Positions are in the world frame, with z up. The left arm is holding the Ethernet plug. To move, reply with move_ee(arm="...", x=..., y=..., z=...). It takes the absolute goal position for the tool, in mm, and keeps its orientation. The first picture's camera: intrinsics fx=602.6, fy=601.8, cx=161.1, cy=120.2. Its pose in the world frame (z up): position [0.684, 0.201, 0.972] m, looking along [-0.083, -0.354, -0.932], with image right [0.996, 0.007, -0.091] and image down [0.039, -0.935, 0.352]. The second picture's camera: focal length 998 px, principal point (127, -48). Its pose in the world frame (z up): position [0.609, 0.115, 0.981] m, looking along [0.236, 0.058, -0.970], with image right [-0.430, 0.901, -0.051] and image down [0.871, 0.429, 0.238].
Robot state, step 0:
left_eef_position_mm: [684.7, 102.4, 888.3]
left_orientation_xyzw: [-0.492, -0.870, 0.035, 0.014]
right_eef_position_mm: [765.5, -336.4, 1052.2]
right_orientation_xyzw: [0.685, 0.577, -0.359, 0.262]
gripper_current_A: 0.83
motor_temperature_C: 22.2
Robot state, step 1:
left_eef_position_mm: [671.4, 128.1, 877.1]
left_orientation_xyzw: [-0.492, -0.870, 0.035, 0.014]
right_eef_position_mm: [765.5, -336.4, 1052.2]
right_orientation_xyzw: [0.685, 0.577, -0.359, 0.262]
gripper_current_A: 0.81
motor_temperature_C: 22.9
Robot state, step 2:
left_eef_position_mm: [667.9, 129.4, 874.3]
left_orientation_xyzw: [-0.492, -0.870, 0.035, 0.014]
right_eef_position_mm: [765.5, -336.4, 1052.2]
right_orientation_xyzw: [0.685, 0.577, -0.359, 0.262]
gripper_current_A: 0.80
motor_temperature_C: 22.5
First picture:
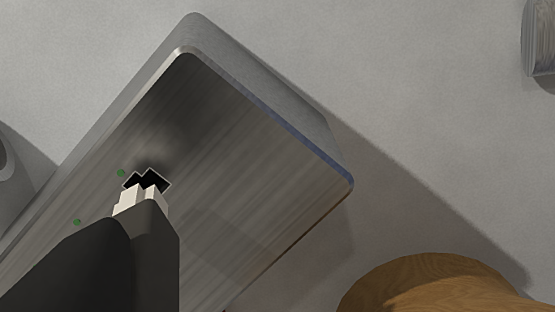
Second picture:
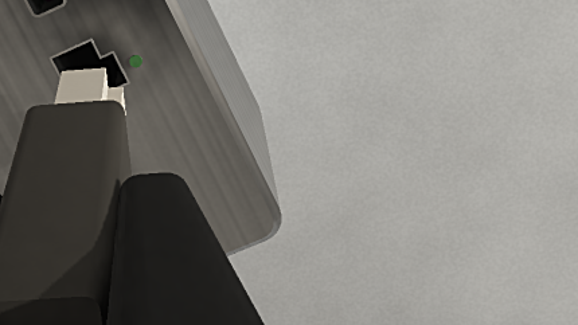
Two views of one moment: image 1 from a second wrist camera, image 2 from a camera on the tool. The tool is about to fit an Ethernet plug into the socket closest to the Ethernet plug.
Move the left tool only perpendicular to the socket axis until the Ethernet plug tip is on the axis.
move_ee(arm="left", x=668.1, y=128.6, z=874.3)
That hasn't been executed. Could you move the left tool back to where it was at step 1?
move_ee(arm="left", x=671.4, y=128.1, z=877.1)
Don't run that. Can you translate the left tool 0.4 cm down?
move_ee(arm="left", x=667.9, y=129.4, z=870.3)
